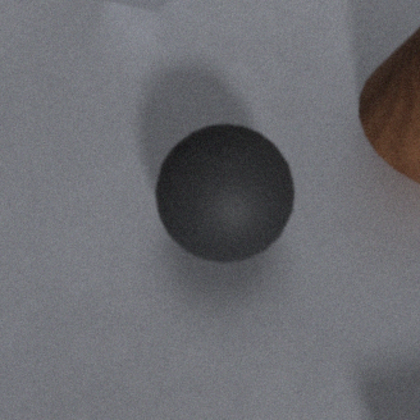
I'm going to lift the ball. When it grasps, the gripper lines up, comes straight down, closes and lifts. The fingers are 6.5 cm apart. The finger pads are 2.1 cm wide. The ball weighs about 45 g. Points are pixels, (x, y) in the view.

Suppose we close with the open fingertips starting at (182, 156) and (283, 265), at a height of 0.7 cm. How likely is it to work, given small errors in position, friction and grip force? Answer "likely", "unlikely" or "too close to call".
likely
